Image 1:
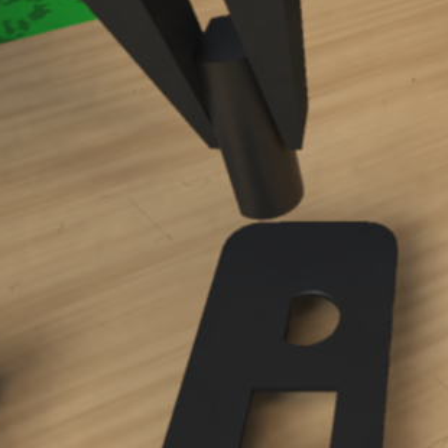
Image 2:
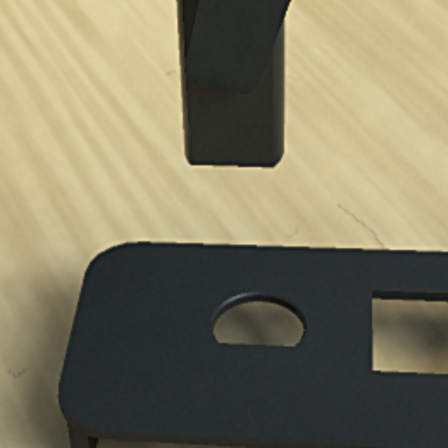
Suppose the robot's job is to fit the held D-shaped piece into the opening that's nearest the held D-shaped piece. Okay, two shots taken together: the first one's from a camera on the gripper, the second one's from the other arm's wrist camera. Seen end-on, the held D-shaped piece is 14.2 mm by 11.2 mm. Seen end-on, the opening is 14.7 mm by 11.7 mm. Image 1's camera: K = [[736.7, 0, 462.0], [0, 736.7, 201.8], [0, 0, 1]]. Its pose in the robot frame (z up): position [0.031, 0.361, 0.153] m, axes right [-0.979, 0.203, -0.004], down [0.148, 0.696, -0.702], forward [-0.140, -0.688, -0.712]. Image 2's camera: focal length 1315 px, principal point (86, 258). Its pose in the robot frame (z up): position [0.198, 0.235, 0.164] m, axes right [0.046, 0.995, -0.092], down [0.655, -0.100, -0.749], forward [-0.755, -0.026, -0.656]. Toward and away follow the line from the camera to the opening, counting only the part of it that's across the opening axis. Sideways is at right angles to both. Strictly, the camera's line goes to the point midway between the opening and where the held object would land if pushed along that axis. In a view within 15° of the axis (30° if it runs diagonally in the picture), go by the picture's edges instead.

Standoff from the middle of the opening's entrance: 37.0 mm
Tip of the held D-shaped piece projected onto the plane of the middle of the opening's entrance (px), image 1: (298, 306)
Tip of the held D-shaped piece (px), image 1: (268, 193)
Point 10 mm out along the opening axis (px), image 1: (300, 290)

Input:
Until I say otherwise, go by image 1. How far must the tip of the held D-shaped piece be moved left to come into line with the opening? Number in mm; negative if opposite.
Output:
-1.2
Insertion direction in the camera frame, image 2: [0.09, 0.75, 0.66]

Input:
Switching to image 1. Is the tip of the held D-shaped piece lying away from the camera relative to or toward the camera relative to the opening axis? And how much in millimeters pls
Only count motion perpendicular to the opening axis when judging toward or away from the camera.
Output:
Away, 3.7 mm

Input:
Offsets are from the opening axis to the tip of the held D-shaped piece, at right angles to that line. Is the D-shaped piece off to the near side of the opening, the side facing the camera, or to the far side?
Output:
far

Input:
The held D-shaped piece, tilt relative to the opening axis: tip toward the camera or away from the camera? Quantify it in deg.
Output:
0 degrees

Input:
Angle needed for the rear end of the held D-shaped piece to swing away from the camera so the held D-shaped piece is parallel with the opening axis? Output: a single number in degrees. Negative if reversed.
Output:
0
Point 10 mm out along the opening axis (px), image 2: (257, 278)
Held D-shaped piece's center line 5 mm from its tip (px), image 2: (233, 120)
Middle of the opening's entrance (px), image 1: (307, 317)
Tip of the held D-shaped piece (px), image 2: (234, 149)

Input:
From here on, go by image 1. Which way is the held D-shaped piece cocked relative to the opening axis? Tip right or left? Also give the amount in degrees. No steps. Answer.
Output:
0 degrees
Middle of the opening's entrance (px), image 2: (258, 324)
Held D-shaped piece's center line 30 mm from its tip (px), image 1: (233, 67)
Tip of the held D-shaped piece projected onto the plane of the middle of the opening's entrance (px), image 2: (238, 333)

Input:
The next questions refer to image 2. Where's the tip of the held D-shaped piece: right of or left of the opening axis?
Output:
Left
